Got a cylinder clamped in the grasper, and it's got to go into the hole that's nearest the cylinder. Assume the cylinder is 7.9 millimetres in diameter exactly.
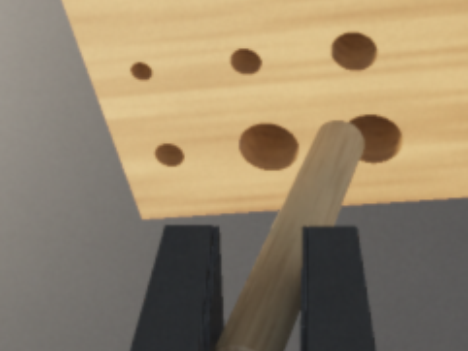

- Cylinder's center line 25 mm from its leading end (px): [304, 224]
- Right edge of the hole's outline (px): [377, 55]
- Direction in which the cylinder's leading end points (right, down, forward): [0.22, -0.50, 0.84]
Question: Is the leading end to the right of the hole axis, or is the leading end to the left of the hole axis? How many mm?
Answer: 0.0 mm
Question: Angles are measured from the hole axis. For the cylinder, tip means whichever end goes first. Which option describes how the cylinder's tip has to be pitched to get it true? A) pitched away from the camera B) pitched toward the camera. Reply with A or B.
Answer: B
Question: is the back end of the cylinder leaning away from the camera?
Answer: no
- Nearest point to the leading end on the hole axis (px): [340, 140]
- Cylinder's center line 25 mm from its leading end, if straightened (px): [323, 249]
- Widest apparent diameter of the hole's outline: 47 px
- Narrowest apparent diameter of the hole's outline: 39 px
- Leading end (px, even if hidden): [340, 141]
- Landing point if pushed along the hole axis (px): [354, 51]
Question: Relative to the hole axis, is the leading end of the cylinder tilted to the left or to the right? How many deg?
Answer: Right, 7 deg
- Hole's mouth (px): [354, 51]
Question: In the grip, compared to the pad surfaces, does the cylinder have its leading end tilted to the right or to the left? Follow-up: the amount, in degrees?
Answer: Right, 13 deg
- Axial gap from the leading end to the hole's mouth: 25.0 mm
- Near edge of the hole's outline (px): [357, 32]
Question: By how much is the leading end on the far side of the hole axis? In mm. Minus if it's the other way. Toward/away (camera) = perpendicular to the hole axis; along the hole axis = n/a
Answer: 0.0
